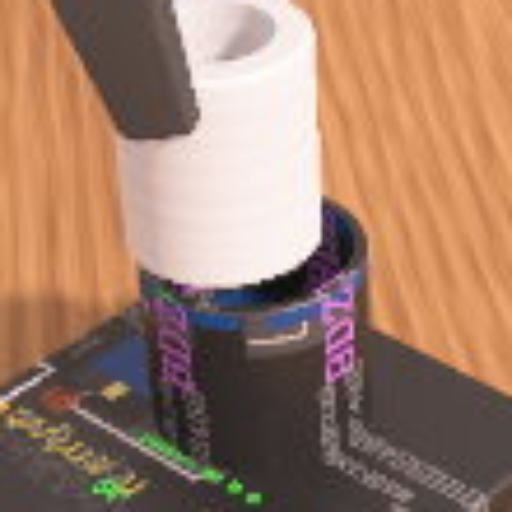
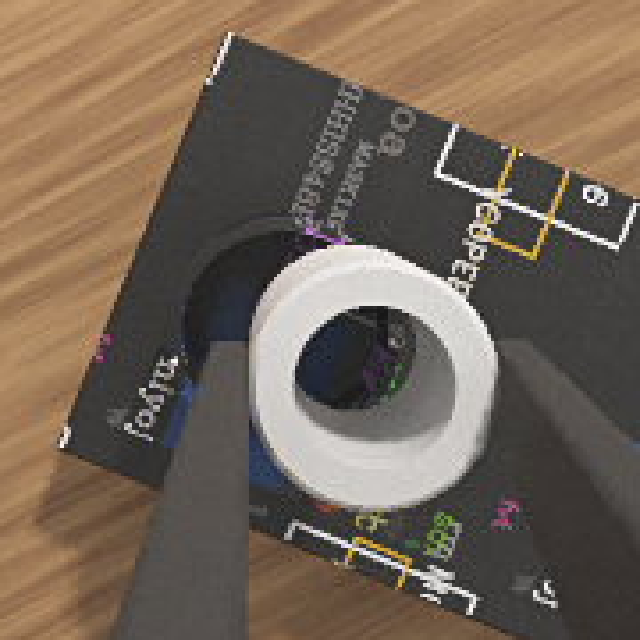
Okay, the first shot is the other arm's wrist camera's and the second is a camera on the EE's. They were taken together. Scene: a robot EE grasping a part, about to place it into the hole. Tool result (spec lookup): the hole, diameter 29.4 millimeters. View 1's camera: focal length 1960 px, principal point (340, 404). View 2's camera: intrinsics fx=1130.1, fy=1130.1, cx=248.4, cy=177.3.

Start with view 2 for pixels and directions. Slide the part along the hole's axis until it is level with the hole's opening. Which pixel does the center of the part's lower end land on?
(346, 337)
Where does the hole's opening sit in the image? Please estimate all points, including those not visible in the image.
(284, 336)
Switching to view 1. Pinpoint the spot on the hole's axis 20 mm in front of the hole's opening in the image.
(243, 123)
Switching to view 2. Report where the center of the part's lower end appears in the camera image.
(350, 345)
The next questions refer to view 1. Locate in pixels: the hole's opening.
(251, 245)
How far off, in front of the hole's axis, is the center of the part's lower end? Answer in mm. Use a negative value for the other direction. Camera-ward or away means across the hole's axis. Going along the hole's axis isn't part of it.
7.8
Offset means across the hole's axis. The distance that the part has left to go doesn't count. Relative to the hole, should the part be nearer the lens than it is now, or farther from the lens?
Farther
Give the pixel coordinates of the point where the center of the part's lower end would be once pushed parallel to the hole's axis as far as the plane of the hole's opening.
(228, 278)
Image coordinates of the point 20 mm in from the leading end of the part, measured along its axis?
(214, 102)
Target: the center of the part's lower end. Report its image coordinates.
(224, 230)
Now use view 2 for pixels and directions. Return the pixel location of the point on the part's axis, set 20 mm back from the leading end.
(365, 371)
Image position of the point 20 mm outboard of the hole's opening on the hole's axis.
(288, 359)
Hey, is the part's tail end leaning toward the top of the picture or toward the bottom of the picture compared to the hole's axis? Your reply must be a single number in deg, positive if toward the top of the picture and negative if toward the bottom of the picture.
0
